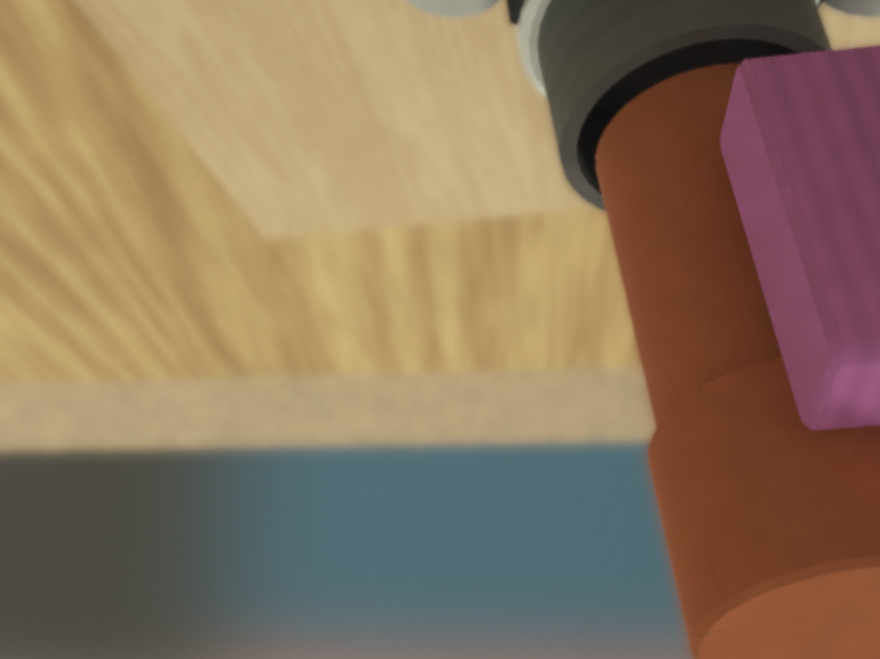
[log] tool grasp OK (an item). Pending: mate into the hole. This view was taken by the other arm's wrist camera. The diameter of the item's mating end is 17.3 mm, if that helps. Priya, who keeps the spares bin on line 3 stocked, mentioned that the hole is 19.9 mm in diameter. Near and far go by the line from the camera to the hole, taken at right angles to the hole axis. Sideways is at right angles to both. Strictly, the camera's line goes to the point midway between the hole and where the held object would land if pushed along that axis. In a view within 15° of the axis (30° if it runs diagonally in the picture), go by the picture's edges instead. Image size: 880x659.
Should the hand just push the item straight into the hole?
Yes. It's lined up and straight, so slide it straight in.
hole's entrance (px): (699,130)
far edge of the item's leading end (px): (720,206)
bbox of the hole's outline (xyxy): [577, 39, 825, 210]
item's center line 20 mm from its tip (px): (756,332)
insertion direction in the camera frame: [0.00, -0.84, 0.54]
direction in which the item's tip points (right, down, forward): [0.00, -0.83, 0.55]
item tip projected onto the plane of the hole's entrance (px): (699,131)
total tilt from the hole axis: 1°
